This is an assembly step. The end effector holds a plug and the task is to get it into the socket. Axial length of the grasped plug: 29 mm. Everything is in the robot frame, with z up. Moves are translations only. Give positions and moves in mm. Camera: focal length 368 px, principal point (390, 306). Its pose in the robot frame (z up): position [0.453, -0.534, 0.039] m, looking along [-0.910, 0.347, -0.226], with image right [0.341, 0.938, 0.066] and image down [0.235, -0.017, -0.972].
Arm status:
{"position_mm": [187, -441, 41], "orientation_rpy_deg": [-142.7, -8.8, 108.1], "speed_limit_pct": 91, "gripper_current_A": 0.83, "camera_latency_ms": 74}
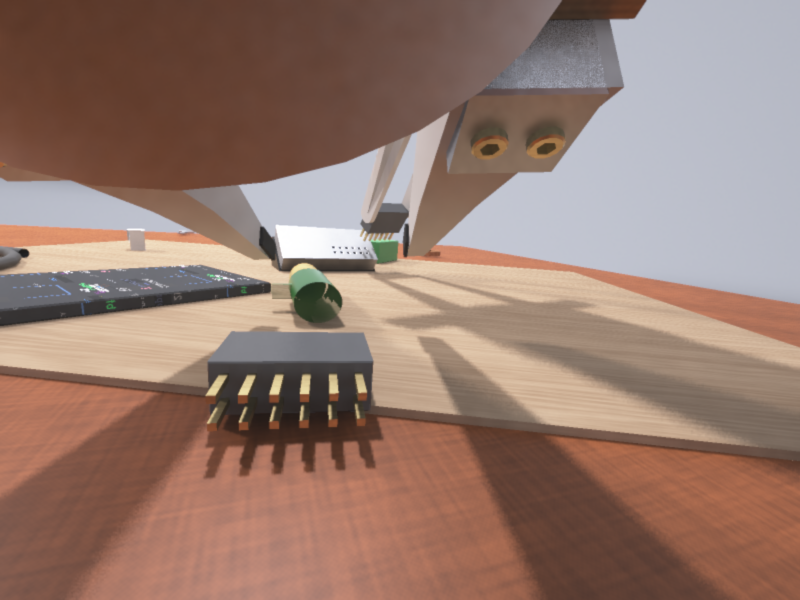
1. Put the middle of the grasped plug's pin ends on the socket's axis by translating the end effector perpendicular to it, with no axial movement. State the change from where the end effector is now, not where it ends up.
[10, -20, -6]
